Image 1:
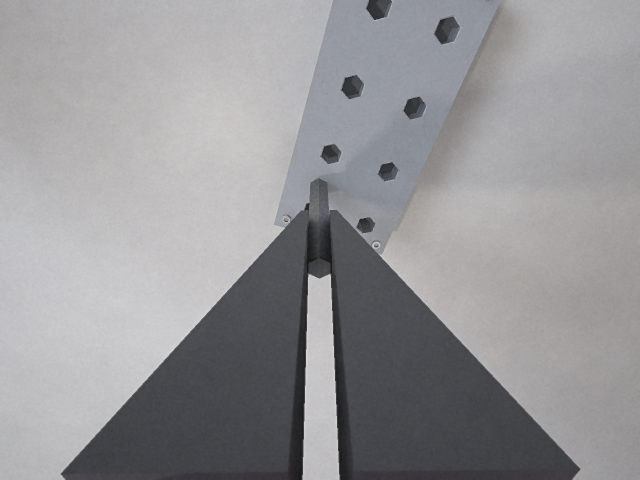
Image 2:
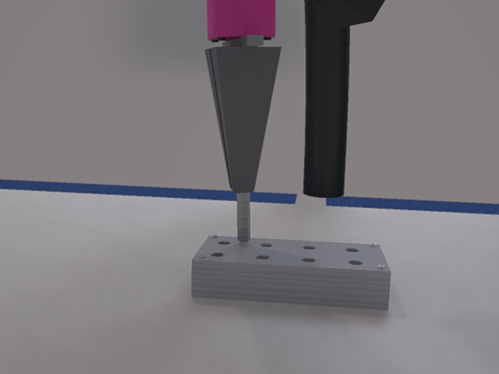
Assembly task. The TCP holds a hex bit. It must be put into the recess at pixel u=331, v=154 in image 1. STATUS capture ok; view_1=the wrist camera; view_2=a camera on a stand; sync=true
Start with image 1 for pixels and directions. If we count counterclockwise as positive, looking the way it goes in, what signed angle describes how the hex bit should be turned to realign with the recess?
-17°
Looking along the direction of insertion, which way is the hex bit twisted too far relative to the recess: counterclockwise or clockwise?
counterclockwise
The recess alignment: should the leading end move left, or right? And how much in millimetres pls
Right, 5.1 mm
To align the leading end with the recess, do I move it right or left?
Right
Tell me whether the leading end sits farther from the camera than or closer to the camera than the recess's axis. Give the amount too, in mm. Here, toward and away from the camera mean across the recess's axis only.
Farther, 15.4 mm
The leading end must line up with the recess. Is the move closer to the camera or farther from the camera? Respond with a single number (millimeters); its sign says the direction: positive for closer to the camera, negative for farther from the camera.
15.4
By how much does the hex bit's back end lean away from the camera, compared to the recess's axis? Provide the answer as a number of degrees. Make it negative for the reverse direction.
2
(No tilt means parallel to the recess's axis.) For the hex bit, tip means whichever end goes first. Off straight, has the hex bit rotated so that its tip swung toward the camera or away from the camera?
Toward the camera
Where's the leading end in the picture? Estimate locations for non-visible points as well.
[318, 186]
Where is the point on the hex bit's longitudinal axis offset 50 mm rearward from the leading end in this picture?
[319, 241]
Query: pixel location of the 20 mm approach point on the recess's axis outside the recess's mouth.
[331, 167]
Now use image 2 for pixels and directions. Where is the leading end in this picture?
[243, 240]
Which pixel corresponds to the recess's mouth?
[266, 245]
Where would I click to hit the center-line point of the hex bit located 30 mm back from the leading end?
[243, 199]
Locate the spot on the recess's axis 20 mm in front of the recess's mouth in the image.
[266, 217]
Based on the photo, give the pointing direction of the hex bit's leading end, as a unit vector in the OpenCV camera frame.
[0.01, 0.98, 0.22]
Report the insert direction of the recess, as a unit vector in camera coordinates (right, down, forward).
[-0.03, 0.98, 0.18]
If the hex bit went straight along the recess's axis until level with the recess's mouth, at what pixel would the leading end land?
[243, 243]
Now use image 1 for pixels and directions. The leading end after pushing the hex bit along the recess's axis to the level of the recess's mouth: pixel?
[318, 185]
